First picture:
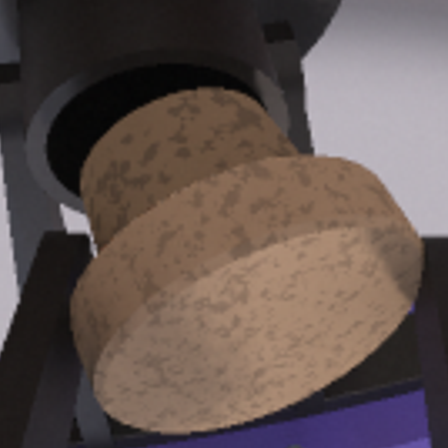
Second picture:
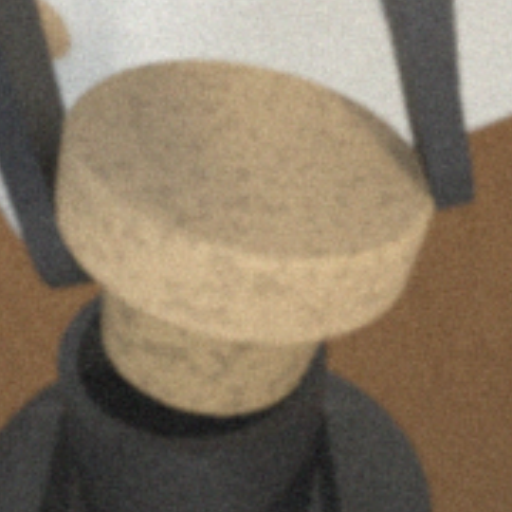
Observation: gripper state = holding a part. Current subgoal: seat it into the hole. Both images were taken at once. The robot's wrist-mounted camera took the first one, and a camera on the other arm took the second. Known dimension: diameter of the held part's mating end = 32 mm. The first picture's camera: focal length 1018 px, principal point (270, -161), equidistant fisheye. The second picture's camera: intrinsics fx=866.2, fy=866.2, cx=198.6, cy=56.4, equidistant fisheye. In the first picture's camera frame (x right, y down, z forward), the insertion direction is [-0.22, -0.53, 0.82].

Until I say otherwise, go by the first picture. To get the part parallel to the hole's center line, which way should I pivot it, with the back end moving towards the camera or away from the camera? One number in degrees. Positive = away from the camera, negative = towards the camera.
-1

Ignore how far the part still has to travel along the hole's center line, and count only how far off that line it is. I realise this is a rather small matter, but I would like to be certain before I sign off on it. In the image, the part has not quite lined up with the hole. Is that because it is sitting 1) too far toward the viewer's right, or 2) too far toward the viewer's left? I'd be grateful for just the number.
1

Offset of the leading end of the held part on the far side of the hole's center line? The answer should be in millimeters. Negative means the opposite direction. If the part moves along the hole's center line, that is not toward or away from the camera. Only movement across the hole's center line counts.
0.6

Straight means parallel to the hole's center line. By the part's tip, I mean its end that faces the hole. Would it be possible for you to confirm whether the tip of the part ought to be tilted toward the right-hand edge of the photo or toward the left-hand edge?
It ought to be tilted toward the right-hand edge.
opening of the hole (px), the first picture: (158, 143)
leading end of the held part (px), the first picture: (178, 163)
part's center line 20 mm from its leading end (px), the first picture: (233, 271)
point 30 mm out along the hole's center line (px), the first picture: (195, 320)
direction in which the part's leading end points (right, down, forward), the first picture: [-0.41, -0.49, 0.77]
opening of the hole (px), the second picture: (191, 351)
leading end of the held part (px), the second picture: (205, 334)
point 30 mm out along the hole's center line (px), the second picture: (183, 173)
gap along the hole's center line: 3.7 mm
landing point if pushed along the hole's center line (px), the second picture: (206, 353)
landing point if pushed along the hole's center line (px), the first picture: (174, 143)
